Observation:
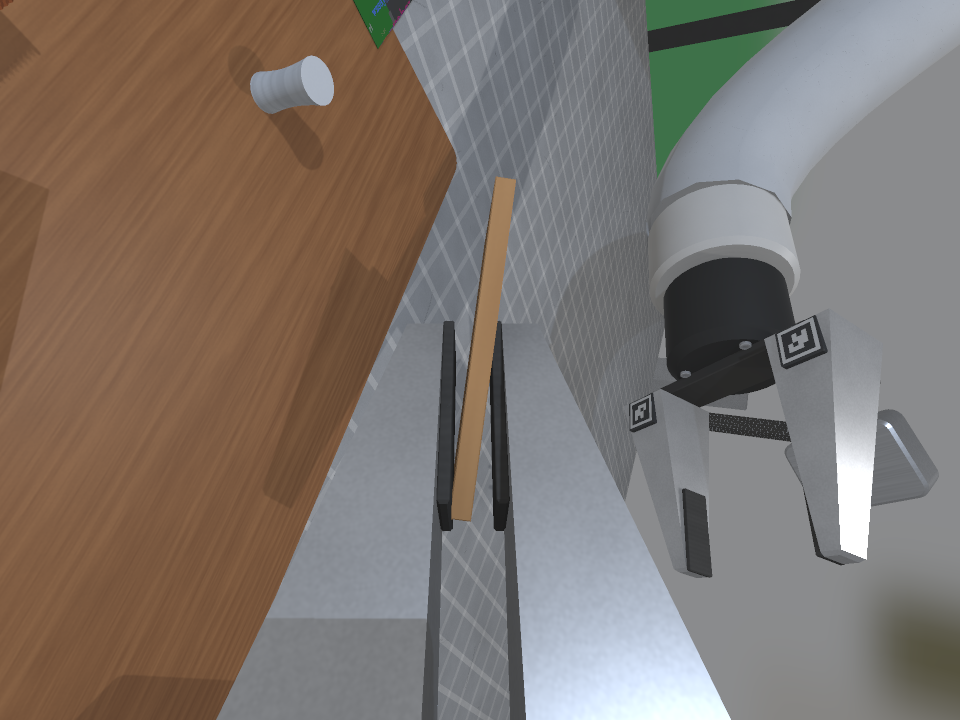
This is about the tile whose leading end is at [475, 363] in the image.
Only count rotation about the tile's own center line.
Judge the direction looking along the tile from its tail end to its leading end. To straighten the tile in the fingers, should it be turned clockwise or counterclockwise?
Counterclockwise
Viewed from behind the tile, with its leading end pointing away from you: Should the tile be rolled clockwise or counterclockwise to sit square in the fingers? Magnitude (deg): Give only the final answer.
Counterclockwise, 8°
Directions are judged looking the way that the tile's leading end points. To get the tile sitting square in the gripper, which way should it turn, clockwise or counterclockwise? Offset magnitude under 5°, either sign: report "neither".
Counterclockwise
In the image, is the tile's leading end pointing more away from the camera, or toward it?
Away
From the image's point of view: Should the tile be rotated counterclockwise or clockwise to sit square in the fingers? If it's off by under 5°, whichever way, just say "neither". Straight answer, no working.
Counterclockwise
